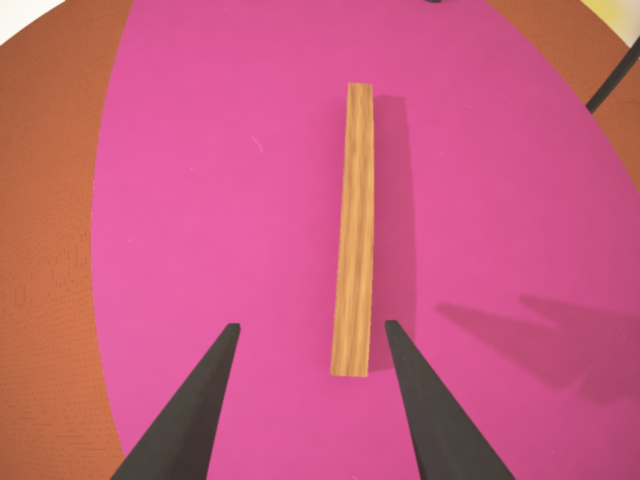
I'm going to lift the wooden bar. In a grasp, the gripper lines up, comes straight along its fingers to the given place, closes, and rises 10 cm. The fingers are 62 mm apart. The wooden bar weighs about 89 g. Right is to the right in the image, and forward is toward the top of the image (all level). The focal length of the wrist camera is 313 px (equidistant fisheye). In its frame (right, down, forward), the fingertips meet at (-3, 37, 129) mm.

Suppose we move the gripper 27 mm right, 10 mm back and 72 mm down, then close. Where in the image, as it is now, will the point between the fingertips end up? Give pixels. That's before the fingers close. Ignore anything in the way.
(357, 350)

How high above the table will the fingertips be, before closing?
17 mm

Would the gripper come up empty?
No.
